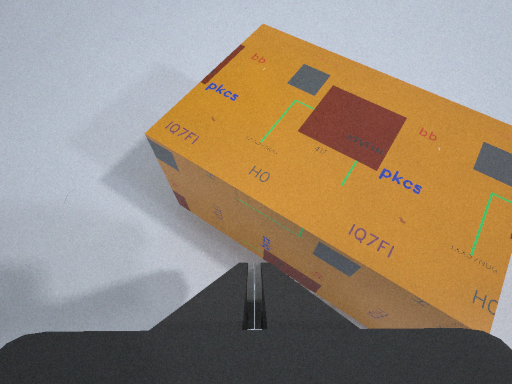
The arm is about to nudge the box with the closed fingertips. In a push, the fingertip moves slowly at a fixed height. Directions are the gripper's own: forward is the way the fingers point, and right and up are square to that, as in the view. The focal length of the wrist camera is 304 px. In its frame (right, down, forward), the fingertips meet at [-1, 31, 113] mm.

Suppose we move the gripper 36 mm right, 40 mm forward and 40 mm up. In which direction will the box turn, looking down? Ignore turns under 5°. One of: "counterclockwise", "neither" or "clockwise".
neither
